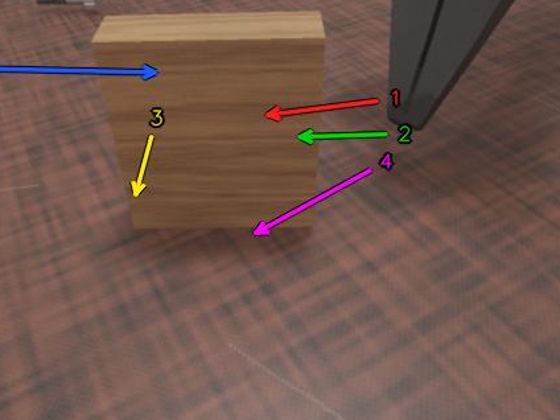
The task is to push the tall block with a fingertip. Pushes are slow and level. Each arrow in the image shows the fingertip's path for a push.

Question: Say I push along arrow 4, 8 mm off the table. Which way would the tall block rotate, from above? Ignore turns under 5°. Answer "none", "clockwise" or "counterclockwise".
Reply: clockwise
